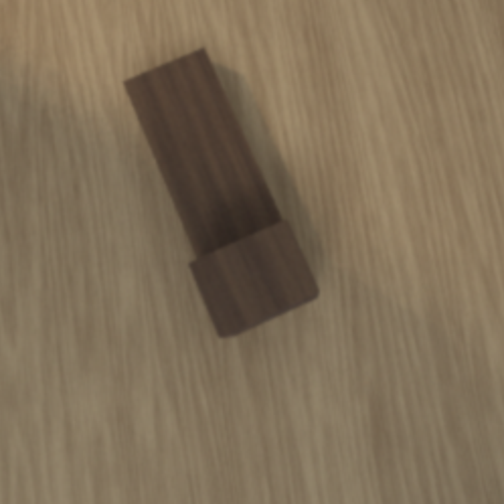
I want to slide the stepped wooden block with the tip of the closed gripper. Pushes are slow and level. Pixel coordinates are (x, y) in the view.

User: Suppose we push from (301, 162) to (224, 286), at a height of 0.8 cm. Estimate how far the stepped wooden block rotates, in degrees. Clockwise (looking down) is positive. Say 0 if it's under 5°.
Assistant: 17
